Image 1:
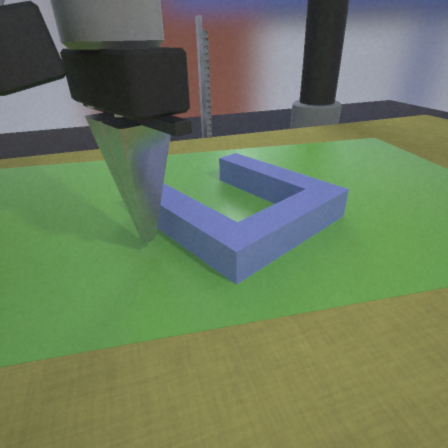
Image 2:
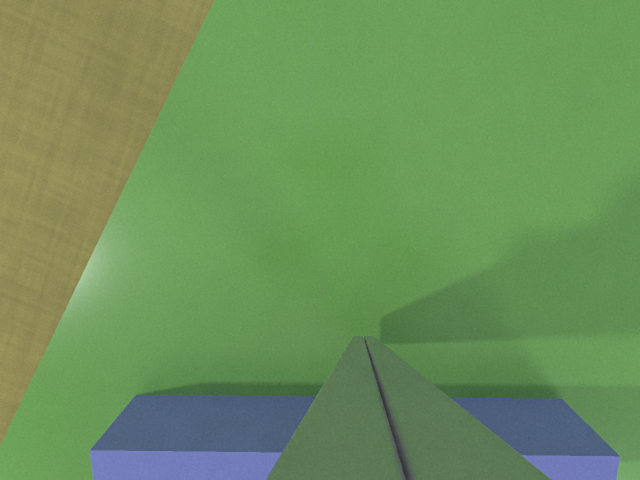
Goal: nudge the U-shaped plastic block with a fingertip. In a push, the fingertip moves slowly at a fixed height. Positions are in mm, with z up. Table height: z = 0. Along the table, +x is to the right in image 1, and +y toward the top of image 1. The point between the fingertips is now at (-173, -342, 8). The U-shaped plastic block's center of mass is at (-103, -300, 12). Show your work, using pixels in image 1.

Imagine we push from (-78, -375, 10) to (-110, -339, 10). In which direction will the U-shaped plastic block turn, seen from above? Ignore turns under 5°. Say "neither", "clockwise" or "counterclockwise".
Center of mass: (246, 205)
Path: (296, 266) to (240, 234)
Looking along the push, its line passes 31 mm left of the center of mass.
Pushing on the left turns it clockwise.
Answer: clockwise
